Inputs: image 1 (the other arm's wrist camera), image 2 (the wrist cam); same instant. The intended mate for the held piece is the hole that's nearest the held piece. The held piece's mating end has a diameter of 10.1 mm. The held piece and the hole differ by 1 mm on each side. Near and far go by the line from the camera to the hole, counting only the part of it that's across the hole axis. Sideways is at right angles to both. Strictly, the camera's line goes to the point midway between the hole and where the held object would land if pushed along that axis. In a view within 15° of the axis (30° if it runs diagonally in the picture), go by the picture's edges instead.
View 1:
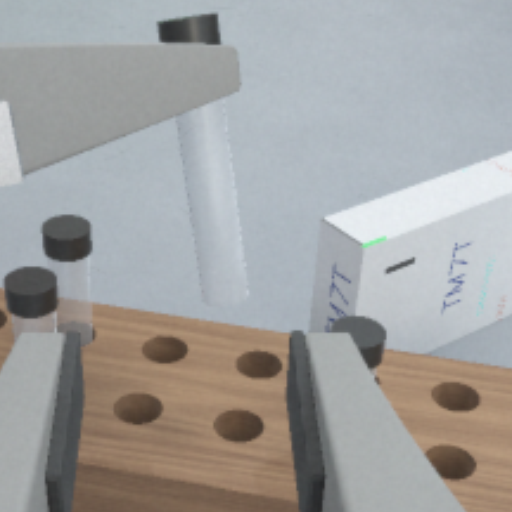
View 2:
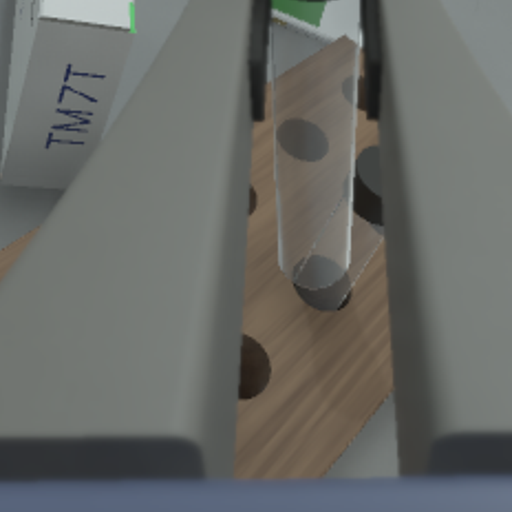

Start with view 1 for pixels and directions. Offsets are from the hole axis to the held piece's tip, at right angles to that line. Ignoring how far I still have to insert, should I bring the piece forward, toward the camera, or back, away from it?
I should bring it back.
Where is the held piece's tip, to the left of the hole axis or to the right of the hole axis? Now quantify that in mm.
left, 4.4 mm
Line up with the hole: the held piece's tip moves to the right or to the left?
right
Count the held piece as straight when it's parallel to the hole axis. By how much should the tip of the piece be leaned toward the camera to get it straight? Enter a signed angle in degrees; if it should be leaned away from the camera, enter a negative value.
-17°
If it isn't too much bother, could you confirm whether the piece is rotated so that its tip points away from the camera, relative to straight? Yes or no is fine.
No
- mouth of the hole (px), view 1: (238, 425)
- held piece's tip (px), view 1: (226, 300)
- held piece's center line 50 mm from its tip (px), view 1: (193, 61)
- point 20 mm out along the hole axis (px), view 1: (242, 359)
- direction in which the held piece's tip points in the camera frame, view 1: [0.14, 0.92, 0.37]
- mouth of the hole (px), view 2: (236, 365)
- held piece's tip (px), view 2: (314, 260)
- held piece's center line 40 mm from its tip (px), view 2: (315, 49)
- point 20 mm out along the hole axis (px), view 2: (274, 298)
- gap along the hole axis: 37.5 mm
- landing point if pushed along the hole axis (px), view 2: (235, 393)
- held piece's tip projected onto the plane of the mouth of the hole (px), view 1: (220, 431)
